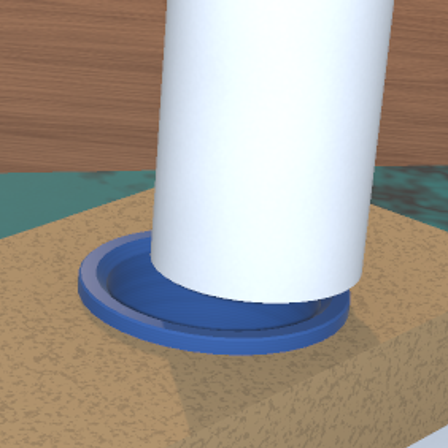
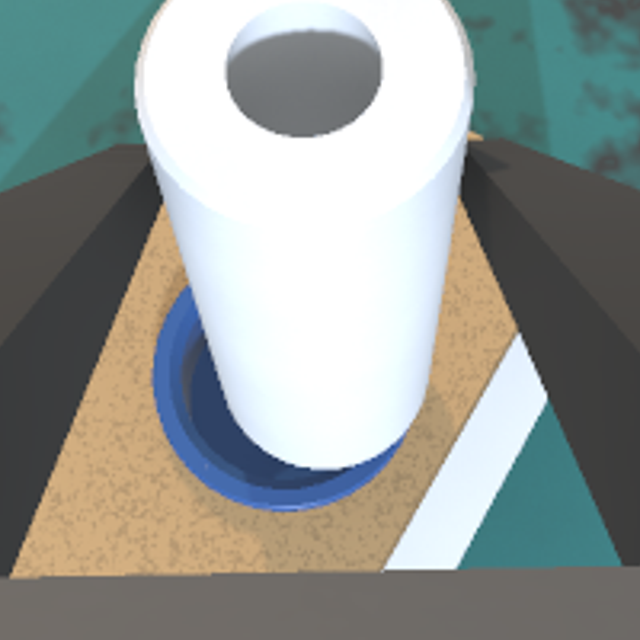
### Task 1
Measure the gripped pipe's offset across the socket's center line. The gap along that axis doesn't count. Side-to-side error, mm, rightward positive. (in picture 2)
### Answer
7 mm
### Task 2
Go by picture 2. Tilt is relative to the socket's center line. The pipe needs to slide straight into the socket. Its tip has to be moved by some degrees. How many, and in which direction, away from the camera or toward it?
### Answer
2 degrees, away from the camera.
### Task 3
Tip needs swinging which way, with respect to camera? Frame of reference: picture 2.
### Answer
Away from the camera.
